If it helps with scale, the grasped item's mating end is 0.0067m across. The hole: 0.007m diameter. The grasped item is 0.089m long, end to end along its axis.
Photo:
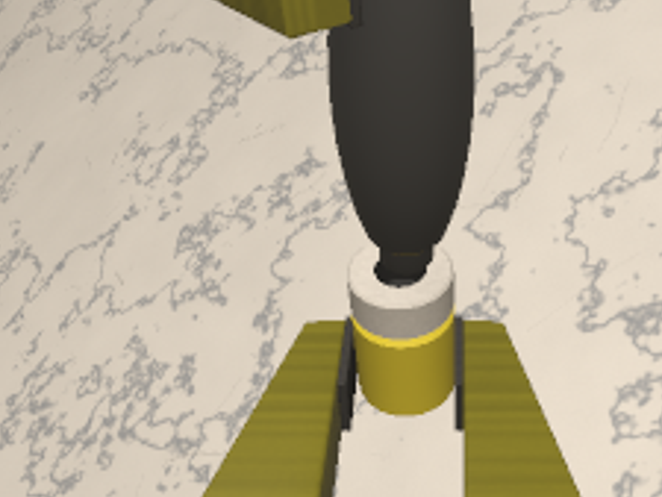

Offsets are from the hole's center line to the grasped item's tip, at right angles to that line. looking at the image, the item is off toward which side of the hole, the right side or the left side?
the right side
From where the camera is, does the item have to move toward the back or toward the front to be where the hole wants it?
back
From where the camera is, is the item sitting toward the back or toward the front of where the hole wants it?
front
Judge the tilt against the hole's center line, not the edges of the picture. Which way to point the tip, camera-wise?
Toward the camera.
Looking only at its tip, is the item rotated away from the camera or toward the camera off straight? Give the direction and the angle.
Away from the camera, 2°
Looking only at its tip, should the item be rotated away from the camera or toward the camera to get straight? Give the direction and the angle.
Toward the camera, 2°
